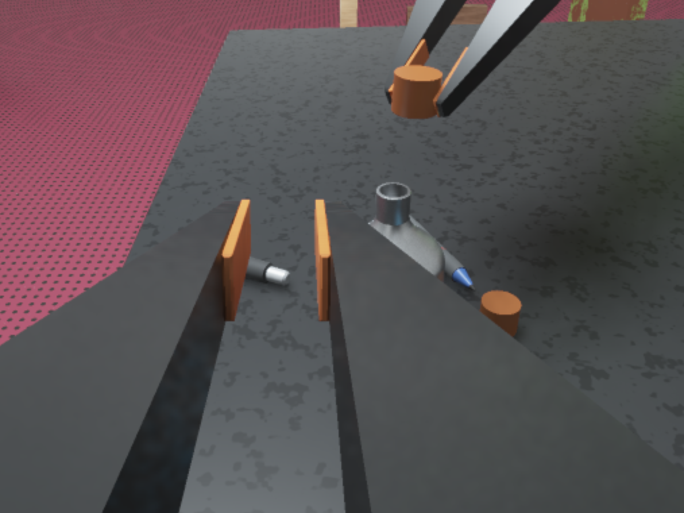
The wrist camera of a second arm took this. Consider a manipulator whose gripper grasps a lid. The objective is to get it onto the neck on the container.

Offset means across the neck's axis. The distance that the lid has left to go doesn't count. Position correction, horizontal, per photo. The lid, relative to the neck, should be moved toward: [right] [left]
Left
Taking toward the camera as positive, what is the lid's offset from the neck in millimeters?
4.5 mm
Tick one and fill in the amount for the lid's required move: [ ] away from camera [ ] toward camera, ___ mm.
Away from camera, 4.5 mm
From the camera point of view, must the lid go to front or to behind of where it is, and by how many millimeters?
To behind, 4.5 mm
